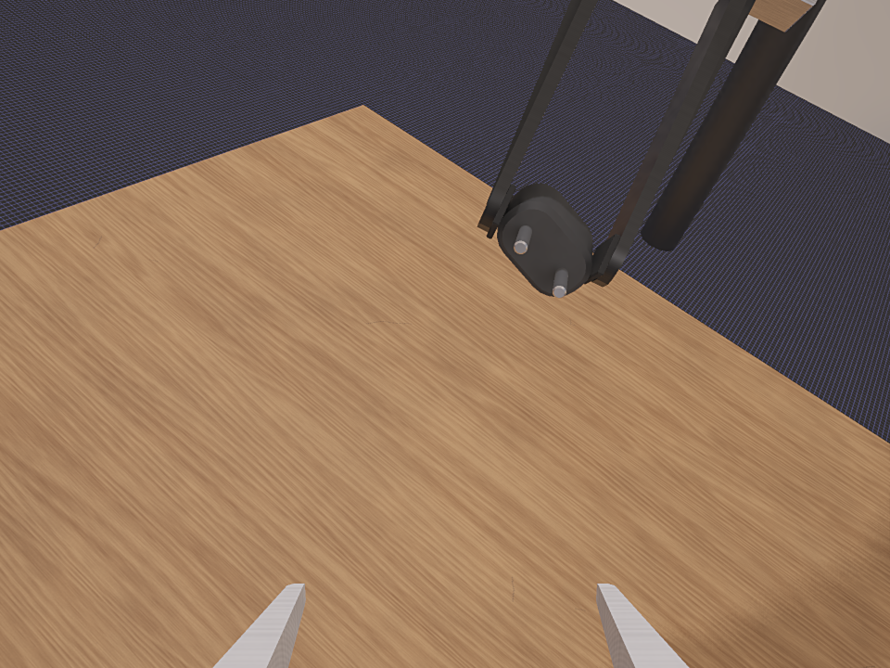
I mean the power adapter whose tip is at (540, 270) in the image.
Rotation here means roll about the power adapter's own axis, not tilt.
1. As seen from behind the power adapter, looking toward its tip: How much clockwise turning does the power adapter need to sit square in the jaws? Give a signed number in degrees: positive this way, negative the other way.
+24

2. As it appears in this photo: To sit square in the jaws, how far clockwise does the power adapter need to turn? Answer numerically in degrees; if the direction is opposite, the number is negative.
-24

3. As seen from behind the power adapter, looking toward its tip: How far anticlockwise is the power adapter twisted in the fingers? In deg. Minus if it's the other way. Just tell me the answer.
+24
